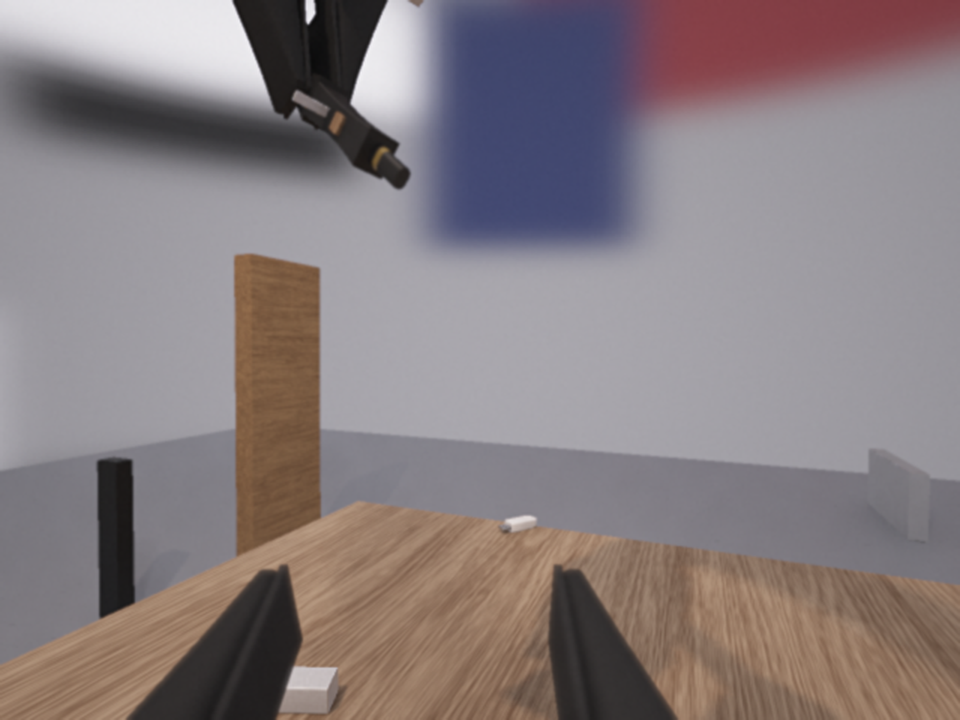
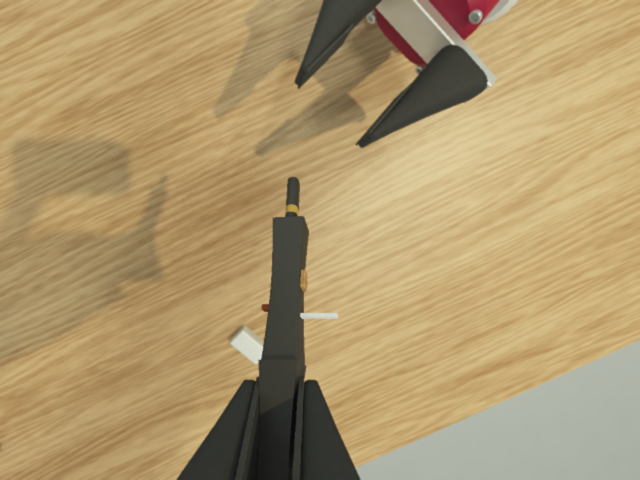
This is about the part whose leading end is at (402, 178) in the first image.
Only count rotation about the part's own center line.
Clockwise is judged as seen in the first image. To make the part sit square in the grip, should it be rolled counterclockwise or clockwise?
counterclockwise
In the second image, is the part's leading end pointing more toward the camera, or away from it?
away
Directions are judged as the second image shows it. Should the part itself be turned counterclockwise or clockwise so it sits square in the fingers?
clockwise
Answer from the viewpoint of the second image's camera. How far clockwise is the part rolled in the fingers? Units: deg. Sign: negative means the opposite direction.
-7
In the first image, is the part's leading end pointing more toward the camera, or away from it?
toward
